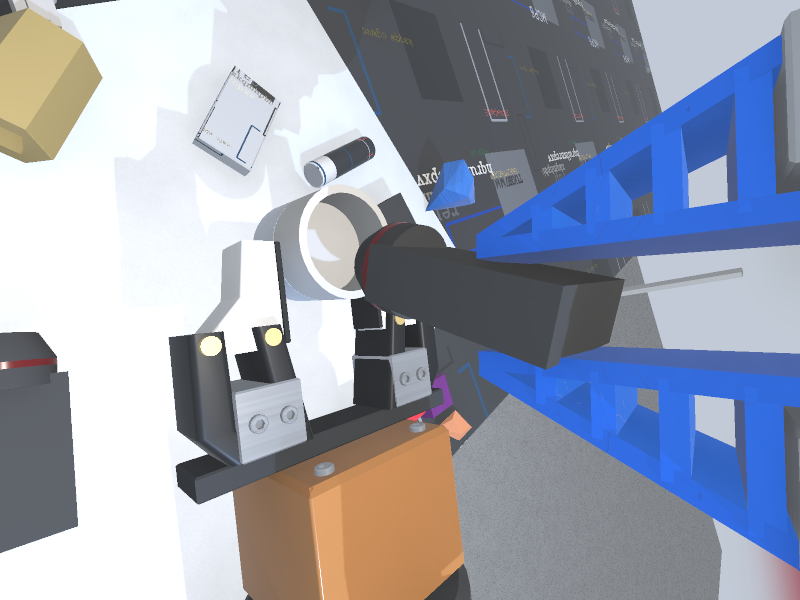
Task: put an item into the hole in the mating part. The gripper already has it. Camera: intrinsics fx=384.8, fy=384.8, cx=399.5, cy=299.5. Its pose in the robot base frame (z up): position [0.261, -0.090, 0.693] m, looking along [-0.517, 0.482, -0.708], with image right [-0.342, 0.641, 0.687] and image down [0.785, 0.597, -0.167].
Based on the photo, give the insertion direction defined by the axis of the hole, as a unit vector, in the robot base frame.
[-0.11, -0.09, -0.99]
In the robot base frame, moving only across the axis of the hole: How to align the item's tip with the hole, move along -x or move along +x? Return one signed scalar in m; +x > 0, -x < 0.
-0.001
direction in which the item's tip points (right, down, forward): [-0.68, -0.24, 0.69]
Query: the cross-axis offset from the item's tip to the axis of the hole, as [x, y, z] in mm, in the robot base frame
[-0.8, -8.5, 0.9]
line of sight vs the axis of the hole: 38°
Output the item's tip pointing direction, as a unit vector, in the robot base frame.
[-0.31, -0.25, -0.92]
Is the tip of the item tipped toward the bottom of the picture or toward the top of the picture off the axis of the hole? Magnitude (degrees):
up, 15°
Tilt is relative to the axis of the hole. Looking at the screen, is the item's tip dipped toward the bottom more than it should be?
No
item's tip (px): [377, 262]
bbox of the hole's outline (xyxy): [306, 192, 386, 290]
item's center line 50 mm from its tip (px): [542, 306]
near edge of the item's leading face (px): [354, 267]
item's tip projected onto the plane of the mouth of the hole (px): [367, 264]
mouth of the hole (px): [350, 242]
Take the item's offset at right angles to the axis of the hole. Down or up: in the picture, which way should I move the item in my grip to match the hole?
up
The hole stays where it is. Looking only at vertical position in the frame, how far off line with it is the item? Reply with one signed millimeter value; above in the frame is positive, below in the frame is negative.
-7 mm
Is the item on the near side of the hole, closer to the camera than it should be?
No
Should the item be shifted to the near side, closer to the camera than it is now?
Yes
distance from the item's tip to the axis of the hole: 0.009 m
